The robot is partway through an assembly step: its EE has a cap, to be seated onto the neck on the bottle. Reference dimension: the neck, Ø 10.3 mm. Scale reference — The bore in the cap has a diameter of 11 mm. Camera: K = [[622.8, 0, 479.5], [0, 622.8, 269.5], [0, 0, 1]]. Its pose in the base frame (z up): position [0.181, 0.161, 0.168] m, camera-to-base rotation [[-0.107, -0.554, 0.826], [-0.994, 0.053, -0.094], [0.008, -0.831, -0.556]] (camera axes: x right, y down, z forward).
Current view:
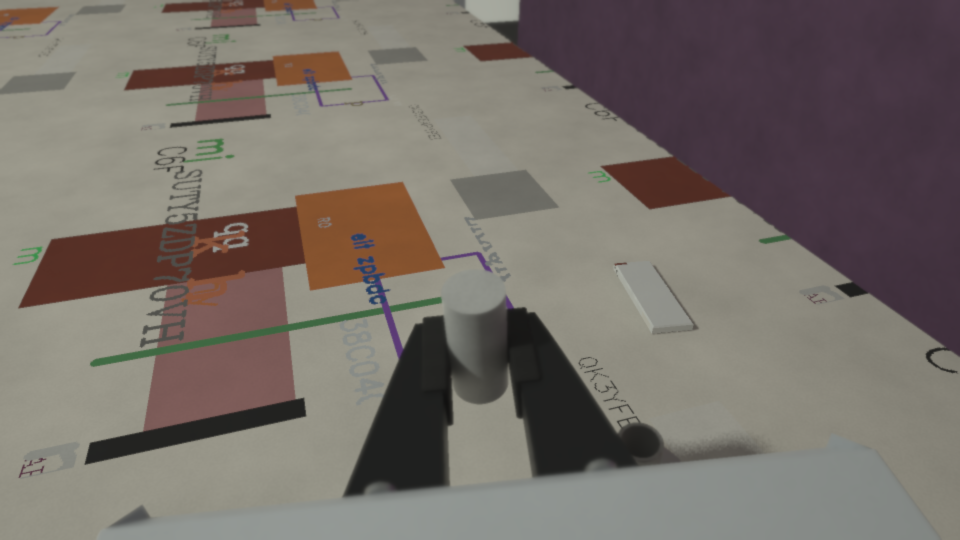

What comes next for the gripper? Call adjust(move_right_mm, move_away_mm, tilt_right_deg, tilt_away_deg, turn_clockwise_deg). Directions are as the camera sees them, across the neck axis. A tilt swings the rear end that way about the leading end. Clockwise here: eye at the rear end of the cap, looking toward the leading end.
adjust(37.3, -13.9, -1, 0, 0)
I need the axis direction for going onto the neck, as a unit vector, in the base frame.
[0.12, -0.09, -0.99]
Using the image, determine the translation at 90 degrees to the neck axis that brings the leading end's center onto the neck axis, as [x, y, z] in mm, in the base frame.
[-22.0, -33.2, 0.1]
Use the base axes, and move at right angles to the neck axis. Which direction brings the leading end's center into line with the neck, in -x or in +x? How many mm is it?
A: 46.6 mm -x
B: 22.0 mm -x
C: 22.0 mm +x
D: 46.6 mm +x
B
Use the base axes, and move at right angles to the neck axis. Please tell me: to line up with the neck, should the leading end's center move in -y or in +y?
-y
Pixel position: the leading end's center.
(480, 381)
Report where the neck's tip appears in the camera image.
(640, 441)
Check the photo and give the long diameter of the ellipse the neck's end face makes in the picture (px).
48 px
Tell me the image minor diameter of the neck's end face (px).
39 px
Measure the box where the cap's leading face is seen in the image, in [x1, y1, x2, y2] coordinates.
[453, 360, 508, 405]
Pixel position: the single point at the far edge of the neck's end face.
(638, 421)
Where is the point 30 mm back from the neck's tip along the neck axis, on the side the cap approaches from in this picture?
(657, 351)
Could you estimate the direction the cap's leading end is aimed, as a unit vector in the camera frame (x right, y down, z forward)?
[0.05, 0.74, 0.67]
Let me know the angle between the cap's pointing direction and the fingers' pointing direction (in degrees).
83°
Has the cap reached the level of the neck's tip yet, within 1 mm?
Yes
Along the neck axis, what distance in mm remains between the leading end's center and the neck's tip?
0.2 mm
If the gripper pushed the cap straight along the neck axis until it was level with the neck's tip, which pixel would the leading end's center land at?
(480, 382)
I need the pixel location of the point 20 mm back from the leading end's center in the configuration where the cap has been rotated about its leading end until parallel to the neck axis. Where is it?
(475, 325)
